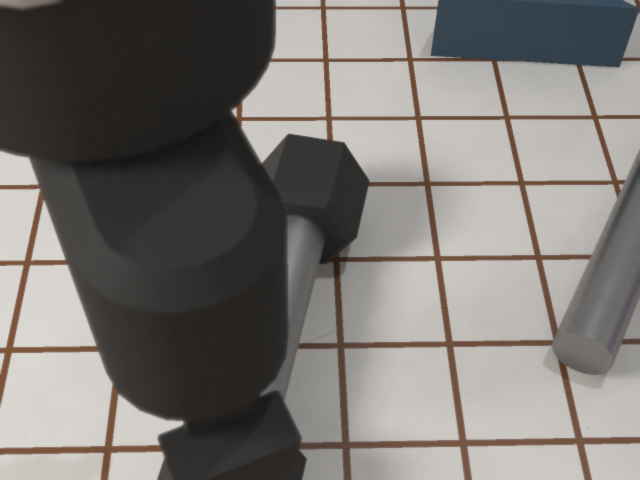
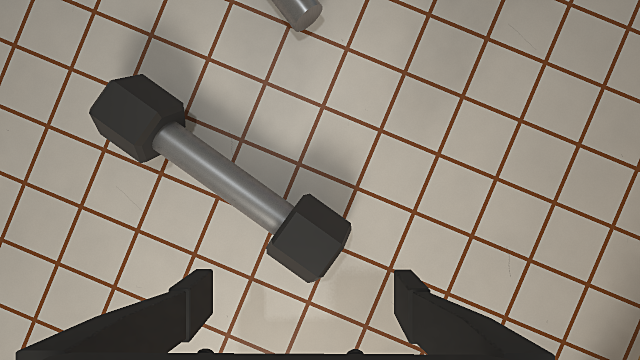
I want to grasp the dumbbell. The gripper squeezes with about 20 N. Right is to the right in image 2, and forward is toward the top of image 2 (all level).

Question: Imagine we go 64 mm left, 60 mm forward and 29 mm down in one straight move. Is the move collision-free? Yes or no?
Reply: Yes
